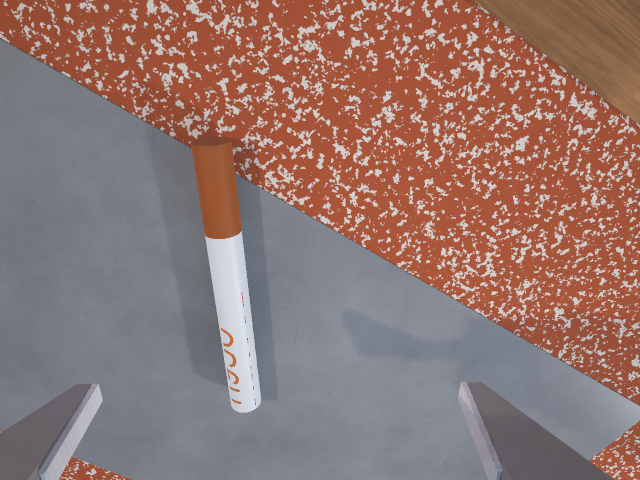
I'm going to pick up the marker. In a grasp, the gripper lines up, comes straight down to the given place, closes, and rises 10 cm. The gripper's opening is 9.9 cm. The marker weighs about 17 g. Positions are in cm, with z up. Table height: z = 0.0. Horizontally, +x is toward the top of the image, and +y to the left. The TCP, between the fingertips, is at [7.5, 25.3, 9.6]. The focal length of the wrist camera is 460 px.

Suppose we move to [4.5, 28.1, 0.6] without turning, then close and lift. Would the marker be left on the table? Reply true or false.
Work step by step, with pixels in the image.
Open fingertips: [136, 303] and [341, 302]
Their height above the table: 0.6 cm
Way in: clear.
The fingers overlap it by 1.0 cm from their tips.
Width at the pads: 1.5 cm
Once gripped, the pads press on it head-on.
Weight: about 17 g
Center of mass: [231, 288], 0.9 cm horizontally from the middle of where it's gripped
The pads can hold that.
Answer: false

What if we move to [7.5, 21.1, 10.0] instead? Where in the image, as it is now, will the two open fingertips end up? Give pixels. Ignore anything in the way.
[254, 401] and [620, 399]

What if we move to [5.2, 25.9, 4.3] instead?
[155, 339] and [400, 338]
